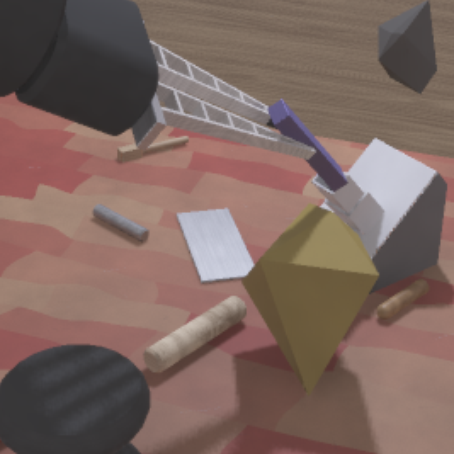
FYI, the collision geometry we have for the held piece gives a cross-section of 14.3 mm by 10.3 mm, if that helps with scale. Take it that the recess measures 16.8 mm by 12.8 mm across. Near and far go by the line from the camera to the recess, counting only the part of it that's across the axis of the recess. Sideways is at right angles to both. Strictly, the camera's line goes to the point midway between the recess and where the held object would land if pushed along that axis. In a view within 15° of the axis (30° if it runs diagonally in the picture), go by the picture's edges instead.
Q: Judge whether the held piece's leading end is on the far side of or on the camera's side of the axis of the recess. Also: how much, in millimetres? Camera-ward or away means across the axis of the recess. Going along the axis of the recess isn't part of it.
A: Camera's side, 13 mm

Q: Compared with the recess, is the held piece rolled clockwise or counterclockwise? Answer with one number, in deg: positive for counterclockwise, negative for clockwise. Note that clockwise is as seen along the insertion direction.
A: -26

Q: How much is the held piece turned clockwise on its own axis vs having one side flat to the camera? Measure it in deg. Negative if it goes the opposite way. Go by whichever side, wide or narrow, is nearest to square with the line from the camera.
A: 12

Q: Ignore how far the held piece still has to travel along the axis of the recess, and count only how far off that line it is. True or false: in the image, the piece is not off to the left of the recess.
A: True

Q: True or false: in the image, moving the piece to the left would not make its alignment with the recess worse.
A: True

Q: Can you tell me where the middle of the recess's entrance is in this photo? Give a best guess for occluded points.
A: (329, 177)

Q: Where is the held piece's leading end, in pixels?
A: (337, 179)

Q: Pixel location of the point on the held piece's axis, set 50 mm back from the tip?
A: (299, 136)

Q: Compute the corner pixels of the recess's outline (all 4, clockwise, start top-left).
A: (326, 164), (344, 175), (331, 191), (314, 180)

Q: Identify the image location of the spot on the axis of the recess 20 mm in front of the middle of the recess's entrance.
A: (314, 161)

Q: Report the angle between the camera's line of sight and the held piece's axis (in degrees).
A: 41 deg

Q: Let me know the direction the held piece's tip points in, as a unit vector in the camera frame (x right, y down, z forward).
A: [0.47, 0.55, 0.69]

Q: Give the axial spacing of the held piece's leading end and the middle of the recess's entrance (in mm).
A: 8 mm

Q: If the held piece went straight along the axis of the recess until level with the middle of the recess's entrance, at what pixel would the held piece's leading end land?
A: (343, 186)
